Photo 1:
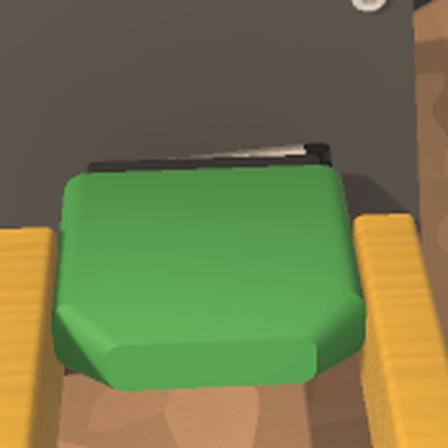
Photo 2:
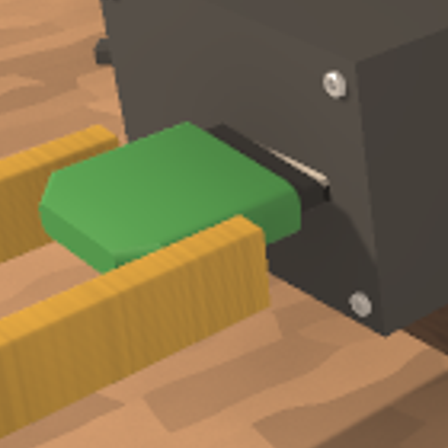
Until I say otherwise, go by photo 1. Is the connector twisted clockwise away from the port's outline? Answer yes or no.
Yes

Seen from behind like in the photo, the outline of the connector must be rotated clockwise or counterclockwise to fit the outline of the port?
counterclockwise

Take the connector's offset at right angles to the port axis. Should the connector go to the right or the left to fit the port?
It should go to the right.

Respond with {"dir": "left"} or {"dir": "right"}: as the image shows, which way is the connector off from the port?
{"dir": "left"}

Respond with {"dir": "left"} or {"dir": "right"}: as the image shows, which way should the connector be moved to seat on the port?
{"dir": "right"}
